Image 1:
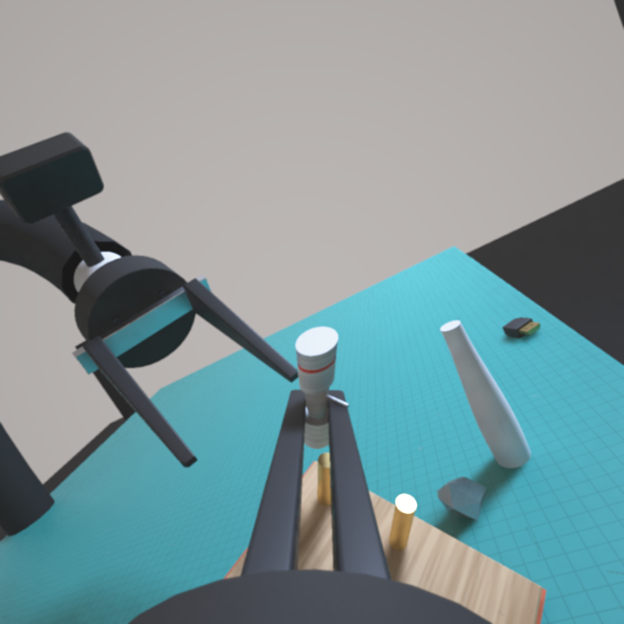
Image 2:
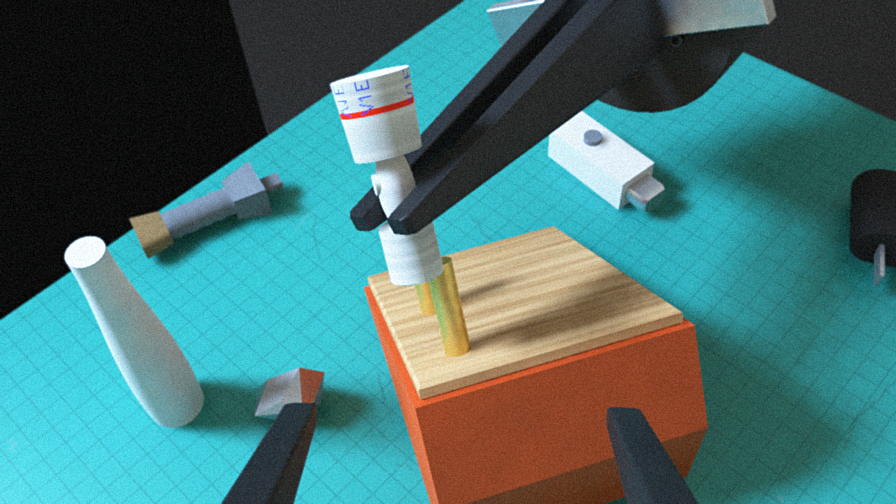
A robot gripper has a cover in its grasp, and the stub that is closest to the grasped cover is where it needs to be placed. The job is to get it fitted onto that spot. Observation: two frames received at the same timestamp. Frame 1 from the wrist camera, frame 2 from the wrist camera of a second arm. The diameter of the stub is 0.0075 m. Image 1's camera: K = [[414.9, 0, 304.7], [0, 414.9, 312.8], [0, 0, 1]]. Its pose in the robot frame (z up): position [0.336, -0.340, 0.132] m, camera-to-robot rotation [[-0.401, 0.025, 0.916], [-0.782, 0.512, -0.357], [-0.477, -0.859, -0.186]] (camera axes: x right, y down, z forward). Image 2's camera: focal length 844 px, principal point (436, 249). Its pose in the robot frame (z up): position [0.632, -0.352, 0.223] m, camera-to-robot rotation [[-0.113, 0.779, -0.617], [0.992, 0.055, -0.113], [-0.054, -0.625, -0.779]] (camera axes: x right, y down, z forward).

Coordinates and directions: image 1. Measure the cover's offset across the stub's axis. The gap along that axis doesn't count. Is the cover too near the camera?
No

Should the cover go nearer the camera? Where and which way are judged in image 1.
Yes

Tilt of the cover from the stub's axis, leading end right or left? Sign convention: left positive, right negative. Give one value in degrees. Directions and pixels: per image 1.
0

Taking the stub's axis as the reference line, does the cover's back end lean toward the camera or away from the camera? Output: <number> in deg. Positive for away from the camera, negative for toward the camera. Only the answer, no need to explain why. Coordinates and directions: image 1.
1

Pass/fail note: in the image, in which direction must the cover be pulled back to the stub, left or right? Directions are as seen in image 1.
Right

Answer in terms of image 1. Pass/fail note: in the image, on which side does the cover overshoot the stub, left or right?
Left

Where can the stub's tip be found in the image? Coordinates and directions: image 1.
(326, 460)

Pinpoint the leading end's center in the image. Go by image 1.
(316, 436)

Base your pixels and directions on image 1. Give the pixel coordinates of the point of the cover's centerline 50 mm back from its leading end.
(317, 345)

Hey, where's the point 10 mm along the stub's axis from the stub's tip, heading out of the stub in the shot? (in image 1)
(327, 444)

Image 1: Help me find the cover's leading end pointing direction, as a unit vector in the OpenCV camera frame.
[0.01, 0.84, 0.54]

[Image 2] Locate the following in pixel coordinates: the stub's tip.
(438, 261)

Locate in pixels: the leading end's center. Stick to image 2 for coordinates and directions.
(417, 275)

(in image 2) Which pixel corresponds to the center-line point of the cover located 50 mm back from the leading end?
(372, 85)

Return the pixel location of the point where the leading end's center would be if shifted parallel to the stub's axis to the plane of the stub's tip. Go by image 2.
(418, 279)

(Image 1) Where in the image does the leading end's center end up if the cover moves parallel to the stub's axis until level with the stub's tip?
(316, 438)
